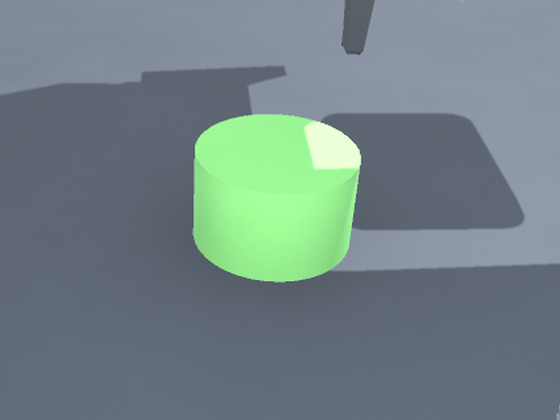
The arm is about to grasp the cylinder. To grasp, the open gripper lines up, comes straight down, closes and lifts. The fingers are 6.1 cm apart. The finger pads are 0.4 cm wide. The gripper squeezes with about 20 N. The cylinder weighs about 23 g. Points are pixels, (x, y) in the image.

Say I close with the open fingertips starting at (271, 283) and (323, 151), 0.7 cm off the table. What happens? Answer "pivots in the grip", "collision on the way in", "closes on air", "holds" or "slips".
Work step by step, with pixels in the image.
Way in: clear.
The fingers overlap it by 1.6 cm from their tips.
Width at the pads: 3.6 cm
Once gripped, the pads press on it about 15° from head-on.
Weight: about 23 g
Center of mass: (274, 193), 0.6 cm horizontally from the middle of where it's gripped
The pads can hold that.
Answer: holds
